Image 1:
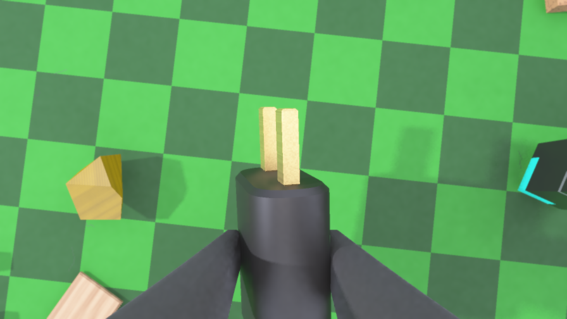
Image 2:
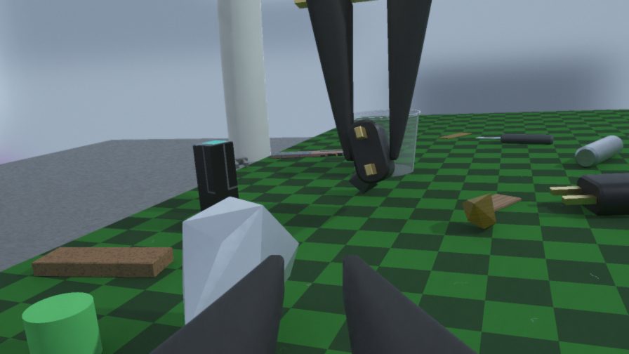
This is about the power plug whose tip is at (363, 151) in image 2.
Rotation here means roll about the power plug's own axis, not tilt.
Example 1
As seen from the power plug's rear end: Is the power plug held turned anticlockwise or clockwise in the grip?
Clockwise

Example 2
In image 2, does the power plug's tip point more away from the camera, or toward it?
Toward

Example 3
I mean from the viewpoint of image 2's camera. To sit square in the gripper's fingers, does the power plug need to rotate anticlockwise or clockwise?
Clockwise

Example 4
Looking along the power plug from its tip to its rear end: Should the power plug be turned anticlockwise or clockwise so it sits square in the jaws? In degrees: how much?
Clockwise, 14°

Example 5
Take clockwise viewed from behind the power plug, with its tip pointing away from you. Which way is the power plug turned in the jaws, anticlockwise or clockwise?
Clockwise
